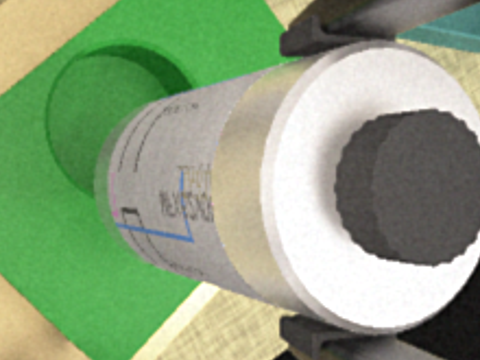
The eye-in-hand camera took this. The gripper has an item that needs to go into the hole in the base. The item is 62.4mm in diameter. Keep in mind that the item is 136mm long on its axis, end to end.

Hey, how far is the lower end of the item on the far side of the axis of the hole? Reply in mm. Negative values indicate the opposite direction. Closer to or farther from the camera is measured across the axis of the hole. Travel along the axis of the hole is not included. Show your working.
Leading end at (177, 183), hole at (131, 123)
Gap along the axis ≈ 30.1 mm
Pushed straight in, it lands at (149, 183)
Its miss has a component of 11.4 px away from the camera
Scale that way ≈ 2.39 px/mm
Offset = 11.4 / 2.39 = 4.8 mm
=> 4.8
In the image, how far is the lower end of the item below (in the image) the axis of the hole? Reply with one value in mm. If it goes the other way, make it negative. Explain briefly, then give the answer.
Leading end at (177, 183), hole at (131, 123)
Gap along the axis ≈ 30.1 mm
Pushed straight in, it lands at (149, 183)
Its miss has a component of 61.6 px down in the image
Scale that way ≈ 2.48 px/mm
Offset = 61.6 / 2.48 = 24.8 mm
=> 24.8
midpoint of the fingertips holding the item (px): (317, 186)
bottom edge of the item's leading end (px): (185, 261)
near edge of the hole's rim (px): (50, 129)
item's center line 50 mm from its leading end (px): (237, 184)
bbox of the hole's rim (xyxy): [50, 43, 204, 202]
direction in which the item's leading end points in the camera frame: [-0.49, 0.00, 0.87]
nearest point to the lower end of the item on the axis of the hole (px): (157, 117)
